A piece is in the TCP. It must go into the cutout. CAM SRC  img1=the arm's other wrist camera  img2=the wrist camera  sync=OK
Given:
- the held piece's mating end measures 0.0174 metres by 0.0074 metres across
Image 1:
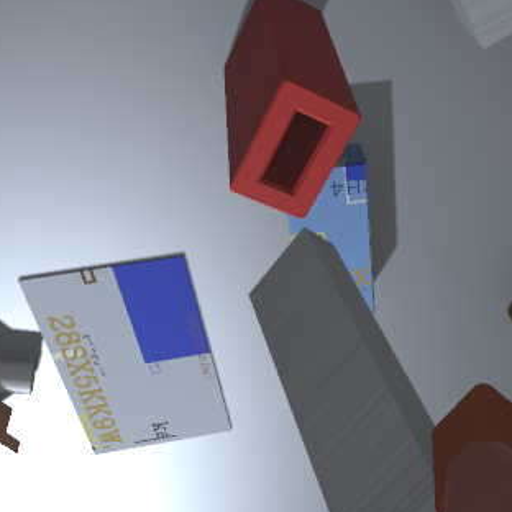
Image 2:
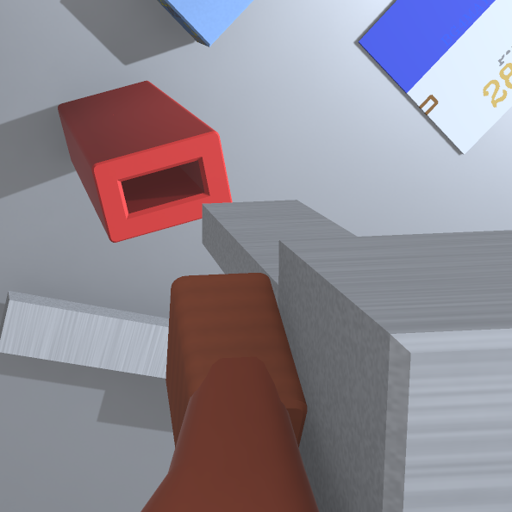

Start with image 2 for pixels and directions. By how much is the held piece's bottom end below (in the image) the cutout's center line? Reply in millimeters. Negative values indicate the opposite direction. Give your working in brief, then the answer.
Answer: Tip at (249, 221), cutout at (164, 188)
Gap along the axis ≈ 33.4 mm
Pushed straight in, it lands at (202, 176)
Its miss has a component of 10.6 px up in the image
Scale that way ≈ 4.41 px/mm
Offset = 10.6 / 4.41 = 2.4 mm
Answer: -2.4
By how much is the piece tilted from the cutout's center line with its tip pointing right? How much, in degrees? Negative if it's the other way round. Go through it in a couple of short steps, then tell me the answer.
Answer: Tip at (249, 221)
50 mm back along its center line: (331, 294)
If it were straight, that would be at (368, 337)
The difference has a component of 39.7 px left
At about 7.44 px/mm, that's 39.7 / 7.44 = 5.3 mm
Its rear end leans asin(5.3 / 50) = 6° that way, so its tip points right
Answer: 6
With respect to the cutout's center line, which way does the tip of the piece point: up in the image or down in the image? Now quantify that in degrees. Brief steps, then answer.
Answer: Tip at (249, 221)
50 mm back along its center line: (331, 294)
If it were straight, that would be at (368, 337)
The difference has a component of 44.3 px up in the image
At about 7.18 px/mm, that's 44.3 / 7.18 = 6.2 mm
Its rear end leans asin(6.2 / 50) = 7° that way, so its tip points down in the image
Answer: 7° down
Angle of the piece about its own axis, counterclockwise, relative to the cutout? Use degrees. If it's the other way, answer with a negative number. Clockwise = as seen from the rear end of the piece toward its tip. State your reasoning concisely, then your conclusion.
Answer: Across its tip, its midline runs from (249, 241) to (249, 201)
Matched to the cutout, that would run from (253, 240) to (245, 202)
So it's rolled about 12° clockwise
Answer: -12
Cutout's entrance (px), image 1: (294, 153)
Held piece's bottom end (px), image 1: (290, 269)
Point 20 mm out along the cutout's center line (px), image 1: (303, 197)
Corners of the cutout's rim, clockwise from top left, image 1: (297, 111), (329, 126), (292, 192), (261, 179)
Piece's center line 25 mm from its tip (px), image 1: (327, 348)
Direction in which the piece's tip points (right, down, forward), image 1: [-0.35, -0.58, 0.73]
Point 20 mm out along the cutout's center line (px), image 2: (185, 214)
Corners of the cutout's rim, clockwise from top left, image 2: (121, 182), (199, 161), (205, 193), (129, 214)
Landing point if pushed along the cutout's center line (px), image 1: (278, 187)
